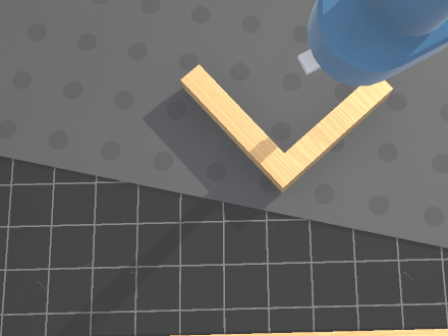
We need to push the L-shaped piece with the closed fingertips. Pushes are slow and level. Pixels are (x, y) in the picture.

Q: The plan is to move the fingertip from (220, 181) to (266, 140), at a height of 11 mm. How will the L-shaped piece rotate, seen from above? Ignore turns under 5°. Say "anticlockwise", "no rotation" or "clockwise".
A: no rotation
